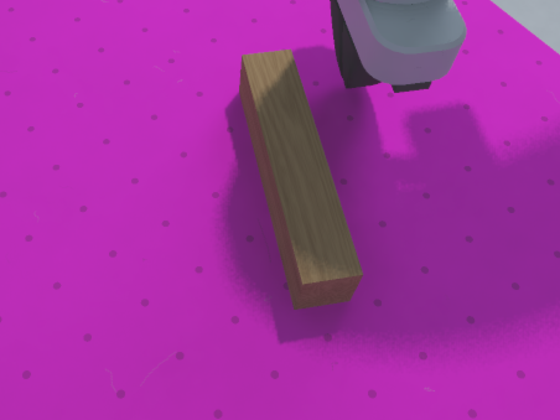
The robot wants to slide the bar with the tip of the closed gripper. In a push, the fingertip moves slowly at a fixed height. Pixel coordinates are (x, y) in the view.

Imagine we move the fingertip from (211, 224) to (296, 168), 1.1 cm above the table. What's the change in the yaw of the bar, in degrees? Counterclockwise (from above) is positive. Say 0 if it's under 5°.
0
